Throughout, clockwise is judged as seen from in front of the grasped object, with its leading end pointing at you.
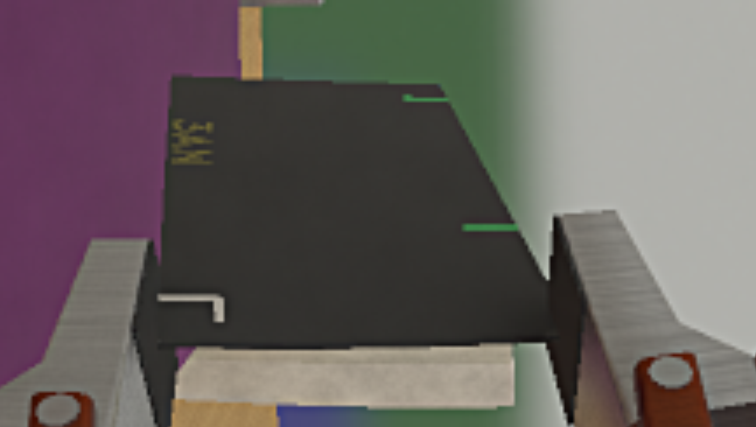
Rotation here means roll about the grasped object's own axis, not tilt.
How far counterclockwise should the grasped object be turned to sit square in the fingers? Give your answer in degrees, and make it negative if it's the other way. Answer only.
-8
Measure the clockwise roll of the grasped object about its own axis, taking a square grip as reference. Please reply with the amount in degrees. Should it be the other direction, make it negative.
-8
